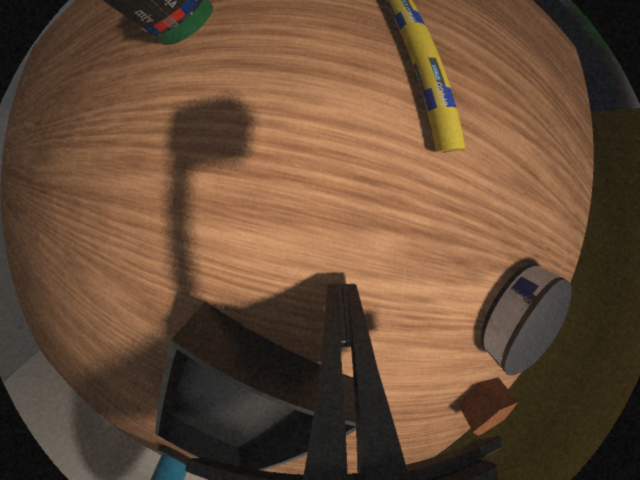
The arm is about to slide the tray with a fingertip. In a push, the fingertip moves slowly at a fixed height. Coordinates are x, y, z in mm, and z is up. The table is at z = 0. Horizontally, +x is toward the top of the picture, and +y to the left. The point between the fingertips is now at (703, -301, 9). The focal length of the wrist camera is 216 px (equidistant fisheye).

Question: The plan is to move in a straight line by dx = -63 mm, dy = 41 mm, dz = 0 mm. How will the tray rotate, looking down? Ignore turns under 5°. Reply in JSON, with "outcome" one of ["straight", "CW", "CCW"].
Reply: {"outcome": "straight"}

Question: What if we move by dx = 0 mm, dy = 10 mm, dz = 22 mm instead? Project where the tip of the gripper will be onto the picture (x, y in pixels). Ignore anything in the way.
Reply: (321, 311)

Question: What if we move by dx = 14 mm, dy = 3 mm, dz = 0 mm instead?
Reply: (336, 261)
